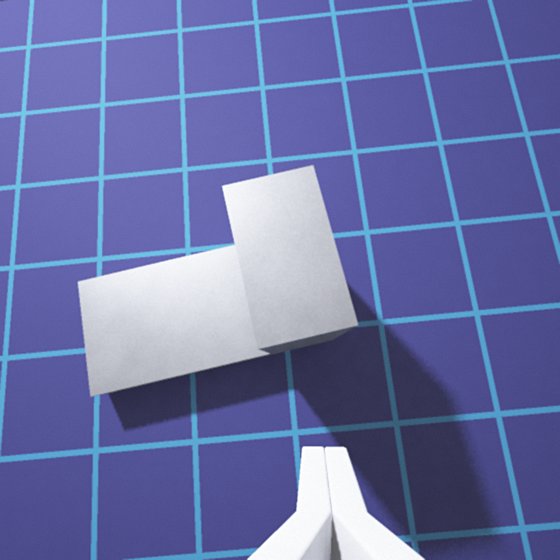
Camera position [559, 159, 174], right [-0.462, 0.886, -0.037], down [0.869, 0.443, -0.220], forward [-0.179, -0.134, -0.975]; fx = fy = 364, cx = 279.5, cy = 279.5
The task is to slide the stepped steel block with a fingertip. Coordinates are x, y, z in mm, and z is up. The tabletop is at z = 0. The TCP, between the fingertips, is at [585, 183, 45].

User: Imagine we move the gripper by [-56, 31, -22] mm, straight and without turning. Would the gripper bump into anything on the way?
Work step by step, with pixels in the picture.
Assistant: Path of the gripper's tip: [324, 469] to [451, 357]
Height above the table: 45 mm to 24 mm
Nothing is in the way.
Answer: No.
